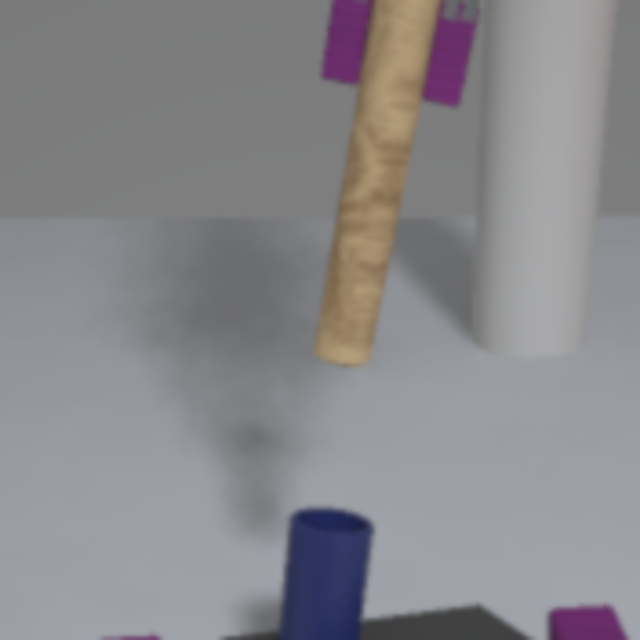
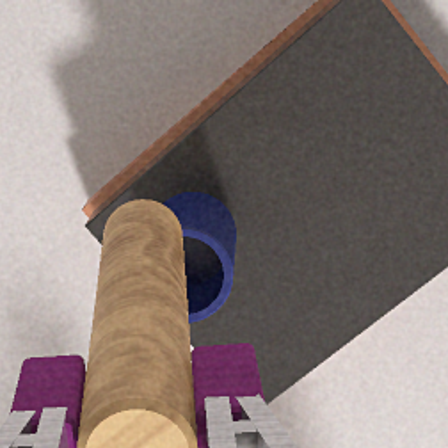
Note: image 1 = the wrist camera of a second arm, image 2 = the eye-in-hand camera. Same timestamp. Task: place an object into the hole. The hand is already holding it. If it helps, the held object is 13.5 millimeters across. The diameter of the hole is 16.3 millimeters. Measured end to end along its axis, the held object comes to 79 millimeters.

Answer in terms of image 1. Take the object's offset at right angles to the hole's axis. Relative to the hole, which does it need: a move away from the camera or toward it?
toward
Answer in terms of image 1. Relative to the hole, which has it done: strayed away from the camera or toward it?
away
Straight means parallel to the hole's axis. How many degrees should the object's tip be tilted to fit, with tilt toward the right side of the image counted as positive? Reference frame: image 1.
4°
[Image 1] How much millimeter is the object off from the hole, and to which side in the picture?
2.3 mm to the left
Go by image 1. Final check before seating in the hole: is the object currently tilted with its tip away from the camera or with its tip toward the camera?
It is tilted with its tip 5° away from the camera.
